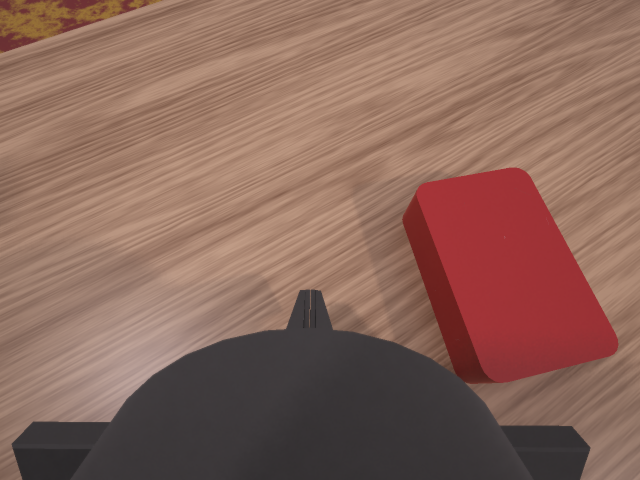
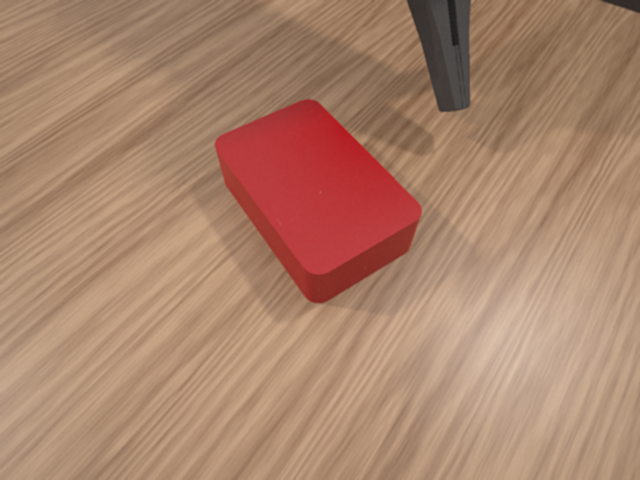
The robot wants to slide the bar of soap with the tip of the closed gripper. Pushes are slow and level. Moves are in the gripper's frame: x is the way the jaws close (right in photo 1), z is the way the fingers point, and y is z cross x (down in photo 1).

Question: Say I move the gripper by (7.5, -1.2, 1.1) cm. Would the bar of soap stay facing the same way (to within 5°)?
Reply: Yes.

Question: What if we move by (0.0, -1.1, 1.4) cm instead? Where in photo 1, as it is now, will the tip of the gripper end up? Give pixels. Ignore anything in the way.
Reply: (310, 267)

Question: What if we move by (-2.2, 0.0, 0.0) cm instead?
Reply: (252, 306)
